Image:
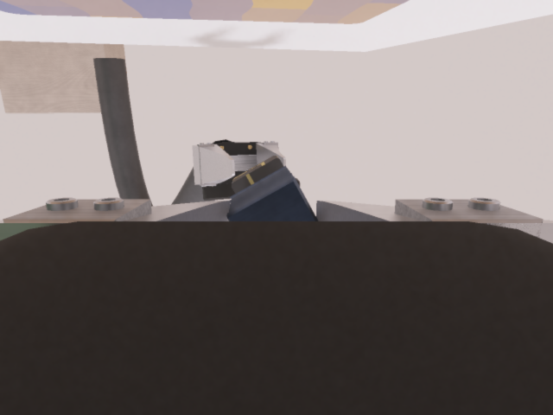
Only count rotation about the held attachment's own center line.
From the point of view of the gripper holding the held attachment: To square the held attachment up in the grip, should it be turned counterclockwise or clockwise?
clockwise

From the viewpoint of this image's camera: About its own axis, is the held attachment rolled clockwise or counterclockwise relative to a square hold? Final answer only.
counterclockwise
